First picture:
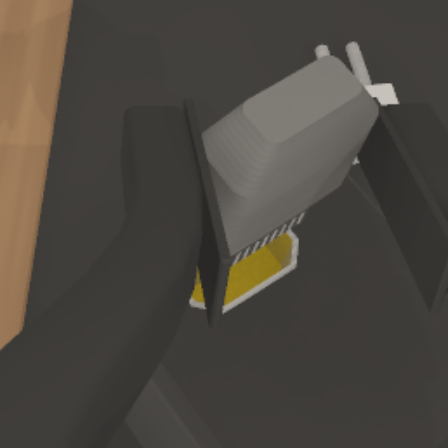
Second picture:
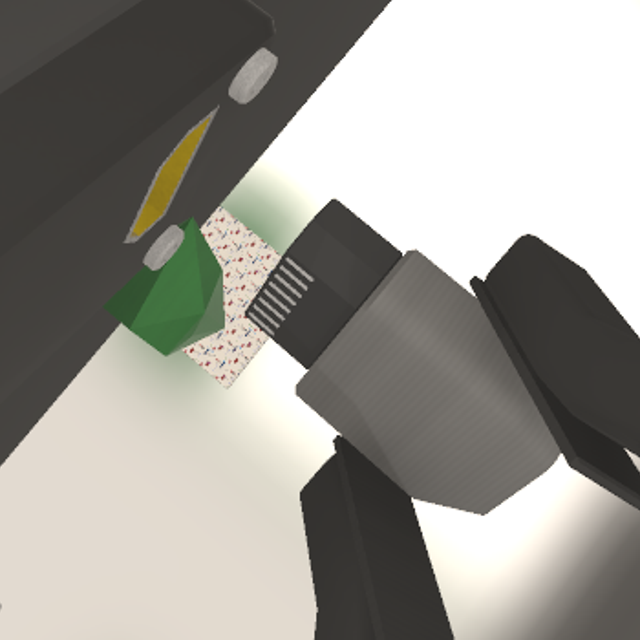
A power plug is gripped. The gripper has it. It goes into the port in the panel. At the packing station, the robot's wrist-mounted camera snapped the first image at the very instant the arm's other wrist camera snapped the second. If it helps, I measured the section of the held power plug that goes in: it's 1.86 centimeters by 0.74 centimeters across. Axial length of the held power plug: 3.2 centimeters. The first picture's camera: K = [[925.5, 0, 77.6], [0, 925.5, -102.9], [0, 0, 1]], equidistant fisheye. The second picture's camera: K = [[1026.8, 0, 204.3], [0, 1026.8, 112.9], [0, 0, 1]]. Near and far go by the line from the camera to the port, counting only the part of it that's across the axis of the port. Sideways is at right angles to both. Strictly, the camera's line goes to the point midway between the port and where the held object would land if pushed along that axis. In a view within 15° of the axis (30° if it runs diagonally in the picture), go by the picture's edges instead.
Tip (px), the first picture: (249, 225)
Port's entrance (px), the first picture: (242, 266)
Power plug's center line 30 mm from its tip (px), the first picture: (299, 108)
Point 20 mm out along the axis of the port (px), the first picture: (266, 205)
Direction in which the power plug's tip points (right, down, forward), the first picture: [-0.04, 0.72, 0.69]
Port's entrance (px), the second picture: (165, 184)
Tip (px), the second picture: (282, 263)
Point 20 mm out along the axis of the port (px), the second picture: (305, 299)
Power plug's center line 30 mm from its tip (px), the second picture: (508, 456)
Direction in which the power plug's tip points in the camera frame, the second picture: [-0.75, -0.62, 0.23]
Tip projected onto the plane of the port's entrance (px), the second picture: (171, 173)
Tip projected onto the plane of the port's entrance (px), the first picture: (231, 272)
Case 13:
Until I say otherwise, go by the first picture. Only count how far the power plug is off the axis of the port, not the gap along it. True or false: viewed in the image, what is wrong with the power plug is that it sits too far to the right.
False
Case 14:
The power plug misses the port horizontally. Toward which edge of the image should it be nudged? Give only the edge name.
right
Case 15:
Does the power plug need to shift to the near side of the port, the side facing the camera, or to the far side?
far
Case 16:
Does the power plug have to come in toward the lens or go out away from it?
out
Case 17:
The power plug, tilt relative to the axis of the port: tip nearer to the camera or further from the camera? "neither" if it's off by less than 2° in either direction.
neither
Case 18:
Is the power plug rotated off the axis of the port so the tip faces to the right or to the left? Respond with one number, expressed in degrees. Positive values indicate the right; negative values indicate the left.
-1.4
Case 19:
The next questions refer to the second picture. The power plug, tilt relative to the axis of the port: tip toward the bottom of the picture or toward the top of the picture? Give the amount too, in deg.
Up, 1.3°
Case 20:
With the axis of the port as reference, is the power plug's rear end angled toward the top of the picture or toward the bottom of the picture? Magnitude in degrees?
Down, 1.3°
